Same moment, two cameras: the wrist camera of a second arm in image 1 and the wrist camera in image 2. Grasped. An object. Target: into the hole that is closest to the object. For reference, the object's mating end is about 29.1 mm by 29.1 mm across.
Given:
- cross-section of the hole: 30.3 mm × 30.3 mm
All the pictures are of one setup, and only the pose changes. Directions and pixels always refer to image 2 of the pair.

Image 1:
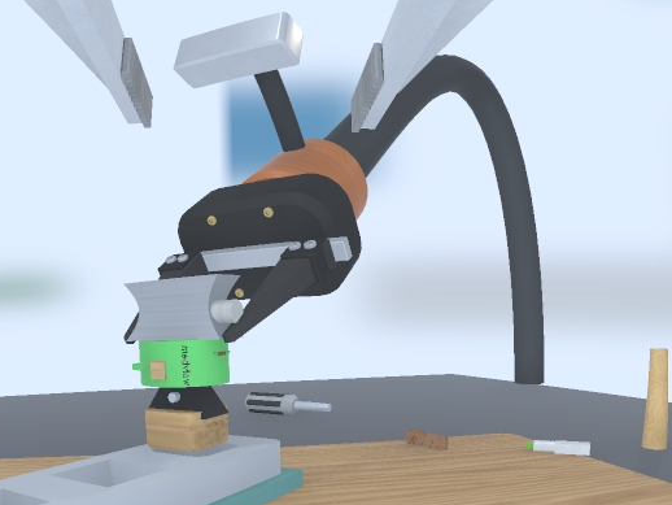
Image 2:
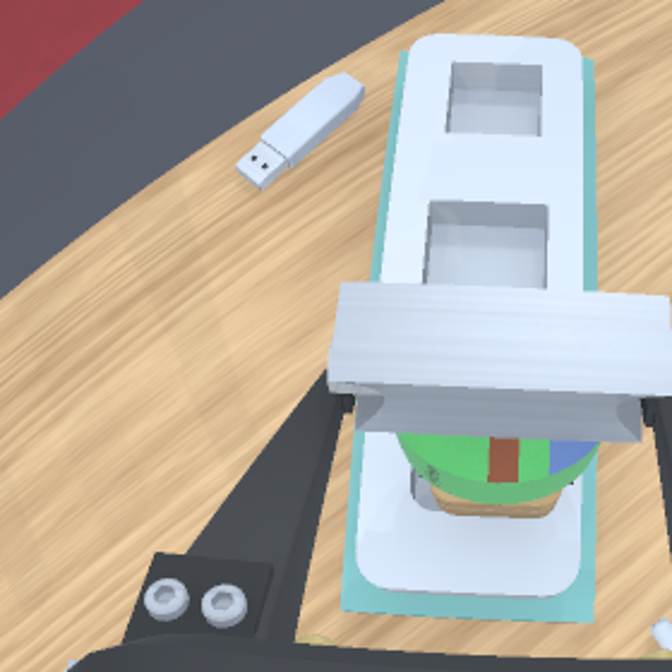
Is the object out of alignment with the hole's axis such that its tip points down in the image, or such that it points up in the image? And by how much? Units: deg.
down, 2°
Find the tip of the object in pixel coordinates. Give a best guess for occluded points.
[497, 458]
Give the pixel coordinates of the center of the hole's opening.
[475, 450]
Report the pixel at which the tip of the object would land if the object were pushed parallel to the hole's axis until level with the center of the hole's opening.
[497, 459]

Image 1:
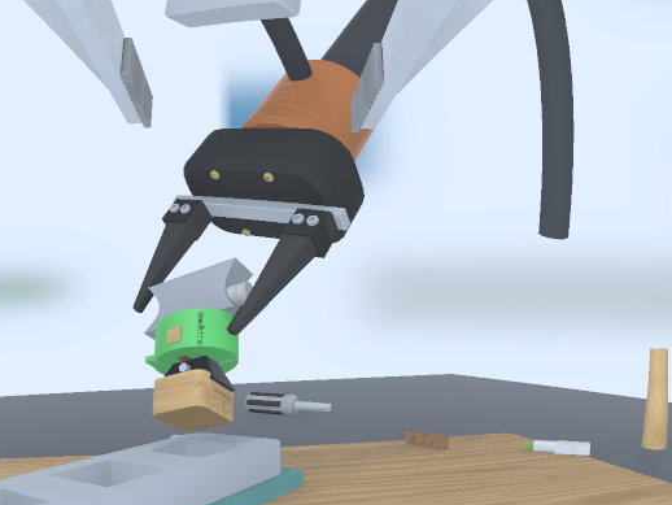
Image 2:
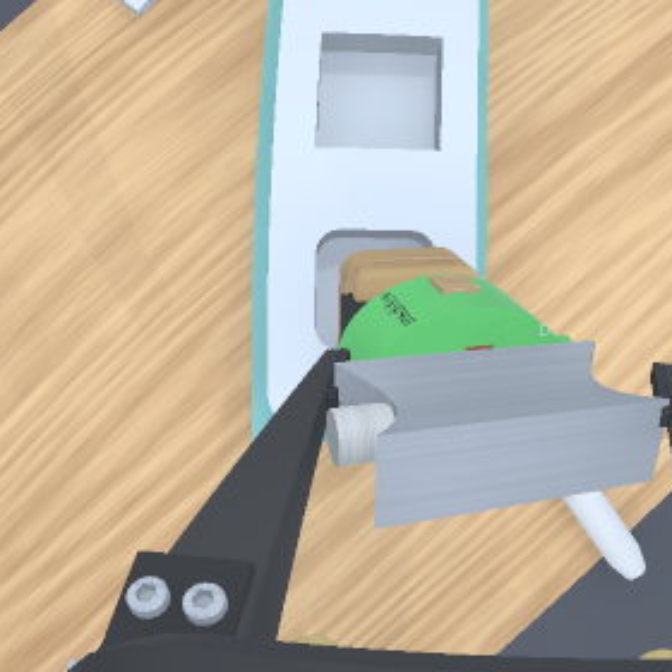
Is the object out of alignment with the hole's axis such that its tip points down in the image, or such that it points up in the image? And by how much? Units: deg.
up, 24°
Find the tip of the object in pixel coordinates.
[396, 305]
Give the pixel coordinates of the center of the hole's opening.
[375, 289]
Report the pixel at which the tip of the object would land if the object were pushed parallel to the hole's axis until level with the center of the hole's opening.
[392, 308]

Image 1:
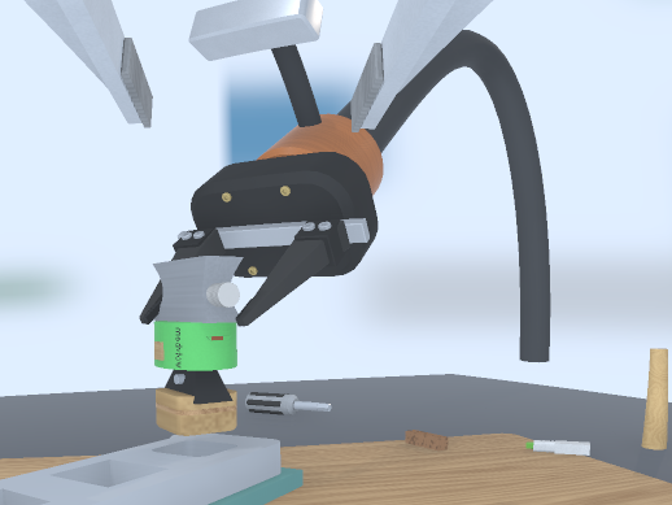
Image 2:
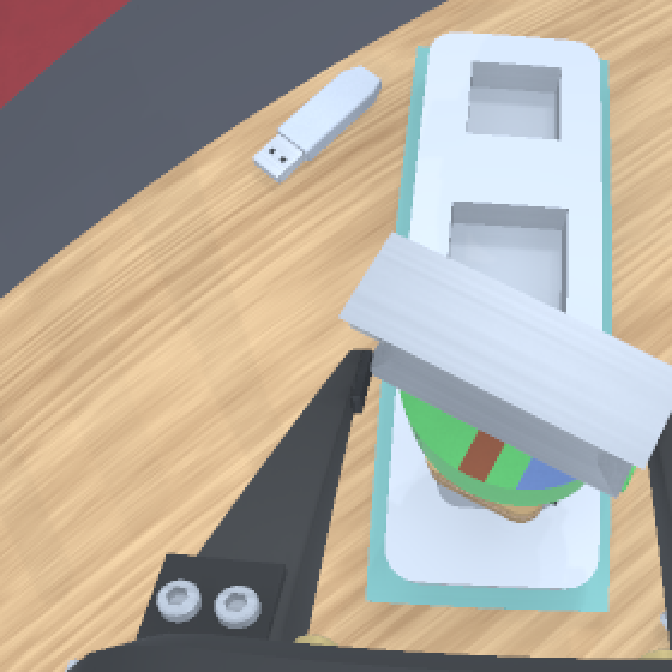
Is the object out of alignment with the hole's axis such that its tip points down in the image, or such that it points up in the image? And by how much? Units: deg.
down, 2°
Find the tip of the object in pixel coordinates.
[503, 450]
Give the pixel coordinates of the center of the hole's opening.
[499, 449]
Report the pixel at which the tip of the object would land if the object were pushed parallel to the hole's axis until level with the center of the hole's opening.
[501, 457]

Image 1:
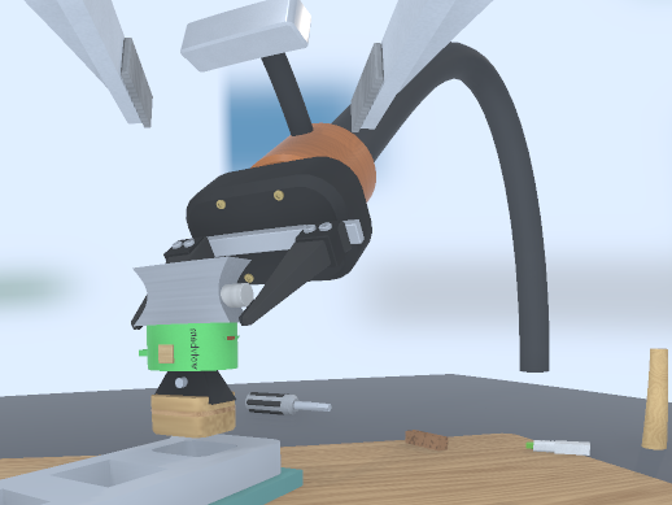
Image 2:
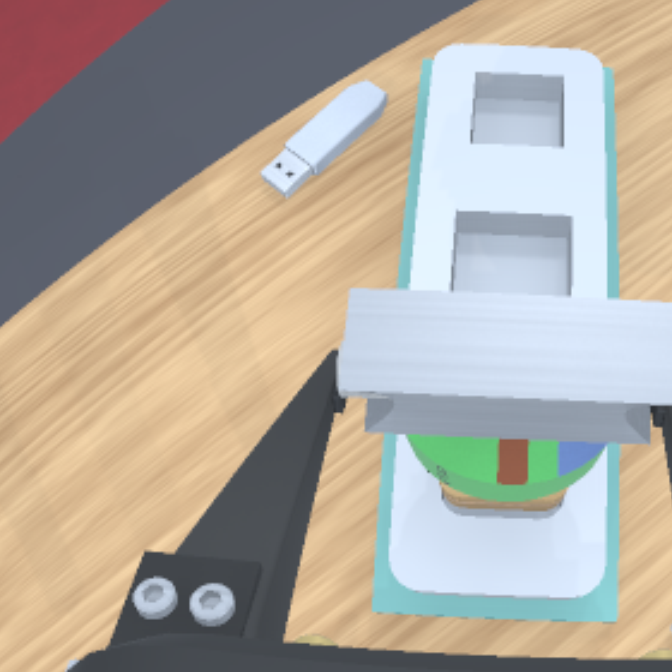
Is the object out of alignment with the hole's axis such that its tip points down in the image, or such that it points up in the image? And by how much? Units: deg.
0°
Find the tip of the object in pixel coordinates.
[504, 450]
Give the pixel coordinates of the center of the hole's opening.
[504, 457]
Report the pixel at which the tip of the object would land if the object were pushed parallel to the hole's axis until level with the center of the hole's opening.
[504, 457]

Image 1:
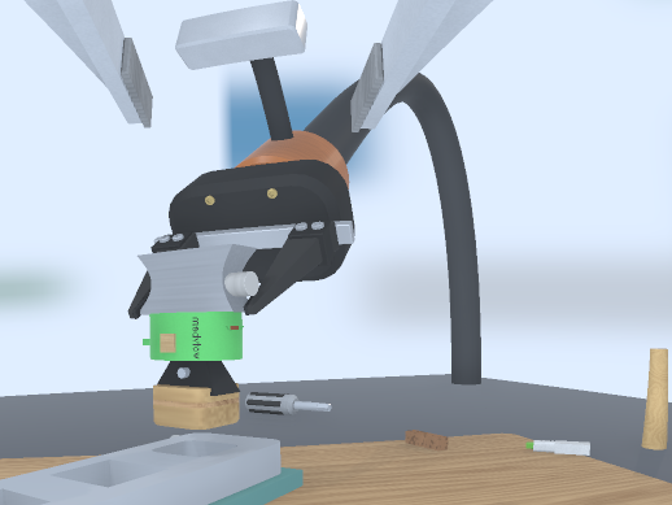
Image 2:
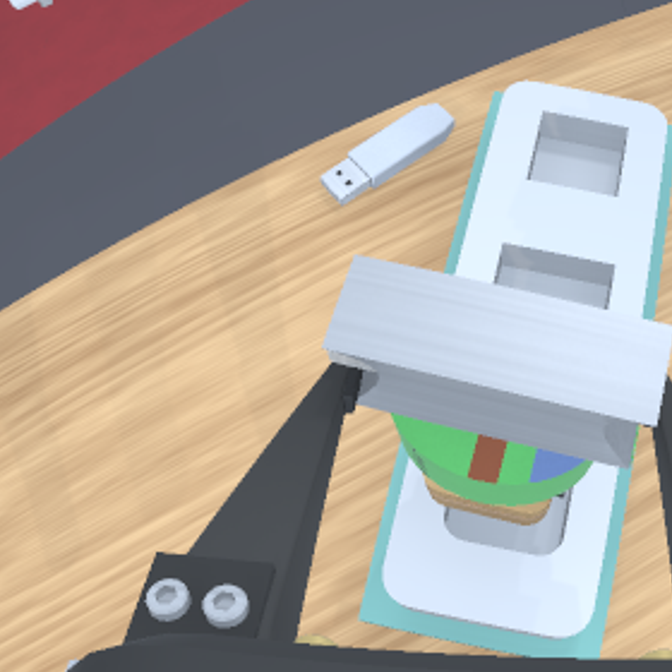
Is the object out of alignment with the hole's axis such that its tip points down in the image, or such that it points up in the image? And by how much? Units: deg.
0°
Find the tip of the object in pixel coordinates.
[497, 458]
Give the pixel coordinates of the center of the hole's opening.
[511, 489]
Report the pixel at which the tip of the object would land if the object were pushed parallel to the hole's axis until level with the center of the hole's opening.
[496, 470]
